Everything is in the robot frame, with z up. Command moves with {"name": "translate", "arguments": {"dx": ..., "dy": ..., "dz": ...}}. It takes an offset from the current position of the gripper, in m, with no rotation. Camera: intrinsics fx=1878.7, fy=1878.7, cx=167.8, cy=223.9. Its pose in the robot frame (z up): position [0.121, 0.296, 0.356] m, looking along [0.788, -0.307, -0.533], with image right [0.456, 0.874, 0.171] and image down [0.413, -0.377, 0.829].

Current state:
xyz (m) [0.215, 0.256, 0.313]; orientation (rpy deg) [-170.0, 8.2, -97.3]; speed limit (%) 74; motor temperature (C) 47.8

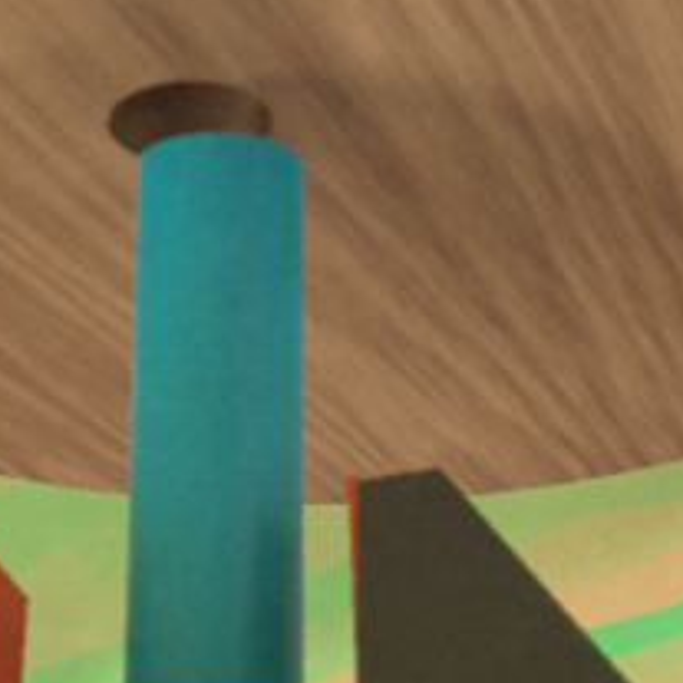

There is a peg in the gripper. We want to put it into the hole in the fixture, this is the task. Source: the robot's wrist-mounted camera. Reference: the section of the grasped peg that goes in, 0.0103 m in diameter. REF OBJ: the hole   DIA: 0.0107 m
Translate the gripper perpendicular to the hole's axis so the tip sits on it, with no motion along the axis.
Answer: {"name": "translate", "arguments": {"dx": 0.001, "dy": -0.002, "dz": 0.000}}

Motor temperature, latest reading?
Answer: 47.8 C
